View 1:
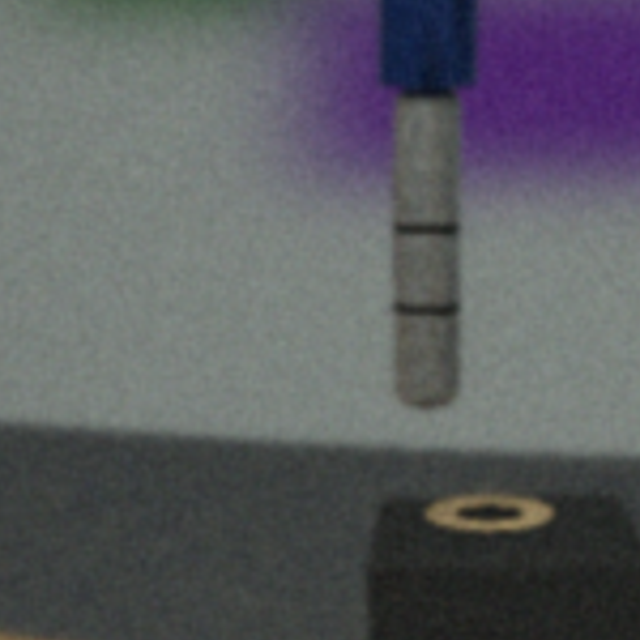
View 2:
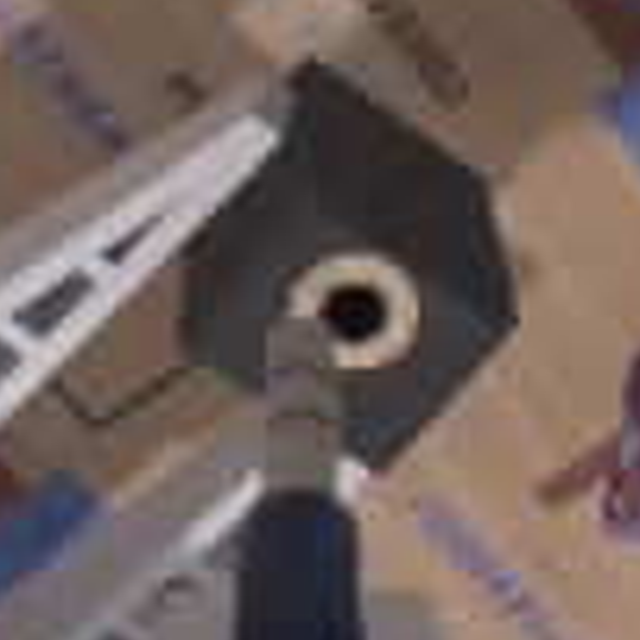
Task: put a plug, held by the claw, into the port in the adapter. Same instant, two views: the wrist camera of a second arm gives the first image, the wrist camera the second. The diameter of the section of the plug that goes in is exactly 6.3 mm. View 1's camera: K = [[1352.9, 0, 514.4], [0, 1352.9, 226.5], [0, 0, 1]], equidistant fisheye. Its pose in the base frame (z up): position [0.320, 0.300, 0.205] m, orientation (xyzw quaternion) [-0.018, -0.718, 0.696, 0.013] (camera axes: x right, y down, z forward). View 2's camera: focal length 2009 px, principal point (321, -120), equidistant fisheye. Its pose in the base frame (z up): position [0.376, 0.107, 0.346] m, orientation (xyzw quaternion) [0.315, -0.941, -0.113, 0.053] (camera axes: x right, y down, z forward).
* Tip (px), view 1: (427, 403)
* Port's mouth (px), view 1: (489, 513)
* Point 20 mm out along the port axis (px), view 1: (488, 310)
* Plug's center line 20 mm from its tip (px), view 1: (427, 194)
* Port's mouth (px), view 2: (354, 312)
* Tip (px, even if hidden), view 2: (301, 341)
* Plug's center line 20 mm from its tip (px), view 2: (299, 464)
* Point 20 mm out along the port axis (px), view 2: (362, 418)
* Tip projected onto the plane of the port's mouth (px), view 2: (300, 286)
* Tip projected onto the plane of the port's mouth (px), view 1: (428, 515)
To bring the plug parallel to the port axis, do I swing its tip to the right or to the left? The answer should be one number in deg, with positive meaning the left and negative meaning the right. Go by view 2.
+1
